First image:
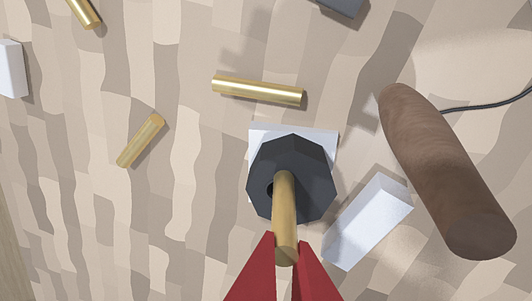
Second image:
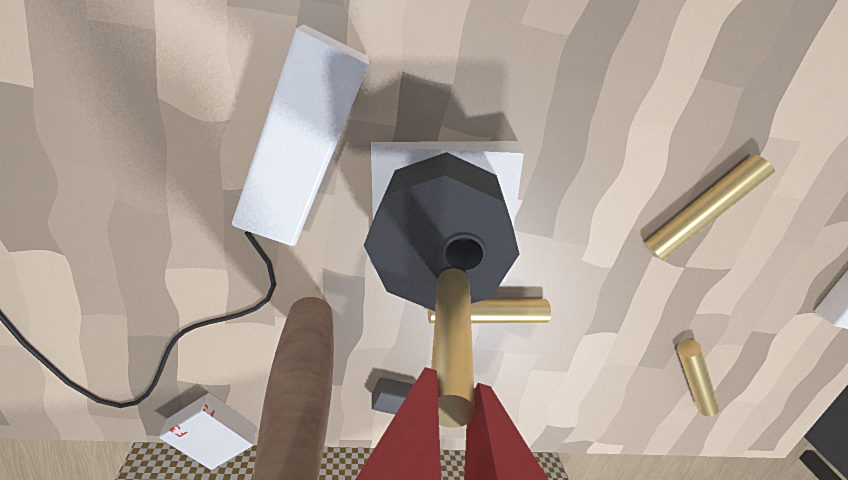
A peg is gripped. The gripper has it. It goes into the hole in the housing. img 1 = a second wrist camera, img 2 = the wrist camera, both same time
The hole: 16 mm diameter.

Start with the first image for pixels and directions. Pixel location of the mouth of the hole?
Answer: (277, 190)
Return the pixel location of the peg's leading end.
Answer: (283, 178)
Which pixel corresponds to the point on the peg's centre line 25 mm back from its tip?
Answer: (283, 200)
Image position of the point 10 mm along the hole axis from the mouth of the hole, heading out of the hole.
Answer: (277, 199)
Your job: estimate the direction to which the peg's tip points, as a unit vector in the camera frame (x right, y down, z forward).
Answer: [0.05, -0.44, 0.90]
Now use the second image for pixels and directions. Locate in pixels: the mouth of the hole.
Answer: (464, 254)
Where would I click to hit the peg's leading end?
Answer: (453, 282)
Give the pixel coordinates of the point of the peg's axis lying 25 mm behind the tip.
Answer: (452, 318)
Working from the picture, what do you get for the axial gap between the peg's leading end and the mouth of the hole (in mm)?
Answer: 3.0
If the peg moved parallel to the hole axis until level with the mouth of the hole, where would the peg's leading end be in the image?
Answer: (453, 278)
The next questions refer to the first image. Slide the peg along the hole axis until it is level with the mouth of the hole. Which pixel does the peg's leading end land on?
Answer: (283, 176)
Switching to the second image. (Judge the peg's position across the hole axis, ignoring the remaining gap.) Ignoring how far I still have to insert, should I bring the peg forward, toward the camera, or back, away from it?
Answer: I should bring it forward.
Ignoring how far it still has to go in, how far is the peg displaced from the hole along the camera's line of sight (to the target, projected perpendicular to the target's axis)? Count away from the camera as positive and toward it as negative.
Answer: +12.1 mm
